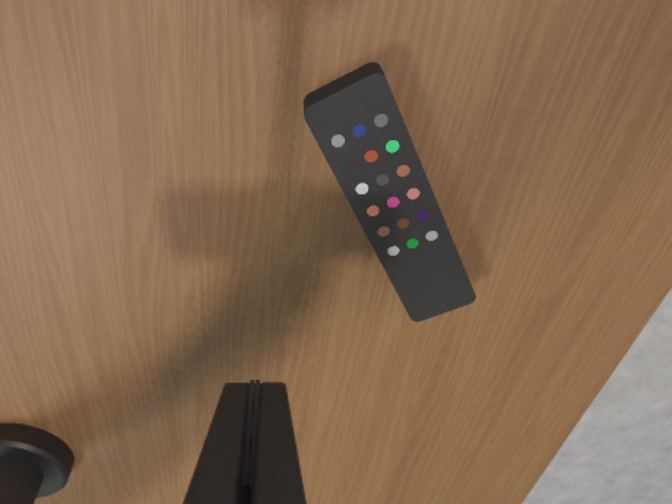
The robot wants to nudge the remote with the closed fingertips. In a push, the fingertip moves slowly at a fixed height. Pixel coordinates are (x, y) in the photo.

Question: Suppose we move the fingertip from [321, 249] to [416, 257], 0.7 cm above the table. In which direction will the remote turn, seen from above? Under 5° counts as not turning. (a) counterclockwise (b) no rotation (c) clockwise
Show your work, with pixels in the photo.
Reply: In the photo, it goes mostly right.
The center of mass is at [398, 209].
The push's line passes below the center of mass.
Pushing right, below the center of mass, turns it counterclockwise.
Answer: a
